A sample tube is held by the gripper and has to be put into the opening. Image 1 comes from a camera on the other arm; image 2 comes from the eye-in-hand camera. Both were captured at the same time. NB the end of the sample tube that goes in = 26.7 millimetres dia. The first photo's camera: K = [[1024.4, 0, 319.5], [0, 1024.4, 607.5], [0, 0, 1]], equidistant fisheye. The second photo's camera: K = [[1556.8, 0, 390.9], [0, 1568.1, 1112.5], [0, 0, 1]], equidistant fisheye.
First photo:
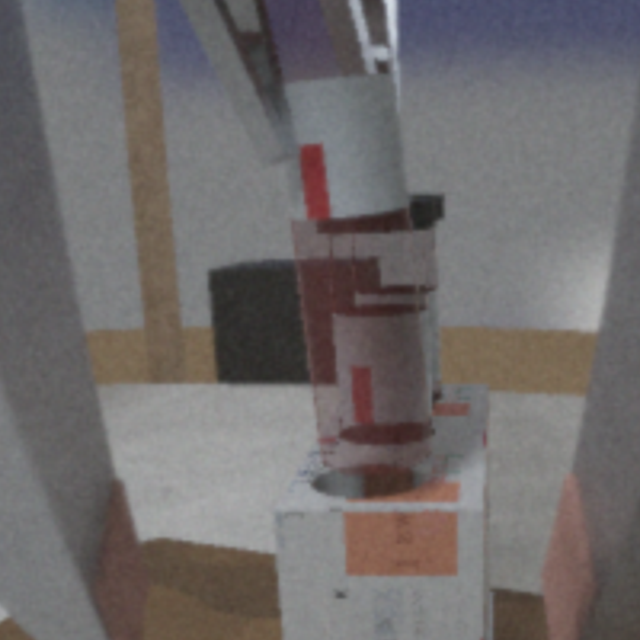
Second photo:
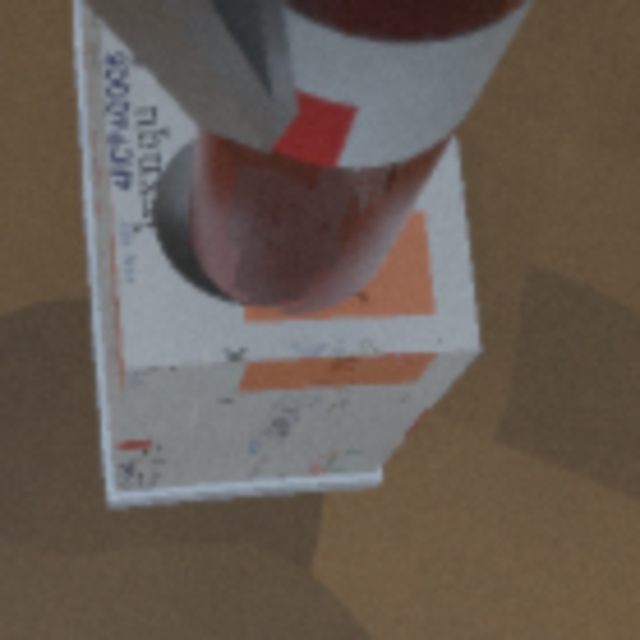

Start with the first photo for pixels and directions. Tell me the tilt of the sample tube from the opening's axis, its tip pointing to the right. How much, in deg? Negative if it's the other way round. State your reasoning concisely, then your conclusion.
Tip at (376, 457)
50 mm back along its center line: (354, 252)
If it were straight, that would be at (366, 250)
The difference has a component of 12.0 px to the left
At about 4.41 px/mm, that's 12.0 / 4.41 = 2.7 mm
Its upper end leans asin(2.7 / 50) = 3° that way, so its tip points to the right
Answer: 3

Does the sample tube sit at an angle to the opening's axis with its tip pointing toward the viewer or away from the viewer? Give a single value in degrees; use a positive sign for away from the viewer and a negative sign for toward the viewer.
4

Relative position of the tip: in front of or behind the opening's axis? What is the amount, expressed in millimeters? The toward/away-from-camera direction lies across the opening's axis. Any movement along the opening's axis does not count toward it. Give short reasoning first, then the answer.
The first photo: tip at (376, 457), opening at (367, 480)
The second photo: tip at (290, 221), opening at (257, 211)
Let g be the gap along the axis, d the offset away from the first photo's camera, and s the offset to the right in the first photo
s ≈ 2.6 mm
In the first photo it looks 5.4 mm out along the axis: 0.95 g + 0.3 d = 5.4
In the second photo it looks -0.1 mm out along the axis: 0.39 g + 0.82 d + 0.42 s = -0.1
Solving: g = 7.2 mm, d = -4.9 mm
Answer: In front, 4.9 mm
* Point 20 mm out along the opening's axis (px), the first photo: (363, 402)
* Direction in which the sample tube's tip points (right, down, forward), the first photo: [0.12, 0.88, 0.47]
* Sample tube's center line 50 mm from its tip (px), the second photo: (334, 80)
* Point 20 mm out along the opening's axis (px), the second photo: (274, 153)
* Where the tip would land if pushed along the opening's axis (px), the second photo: (283, 240)
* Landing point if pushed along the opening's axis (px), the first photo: (378, 486)

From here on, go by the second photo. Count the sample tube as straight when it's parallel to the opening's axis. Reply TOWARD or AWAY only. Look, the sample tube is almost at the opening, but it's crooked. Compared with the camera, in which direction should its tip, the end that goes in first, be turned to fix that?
TOWARD

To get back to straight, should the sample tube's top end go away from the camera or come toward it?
Away
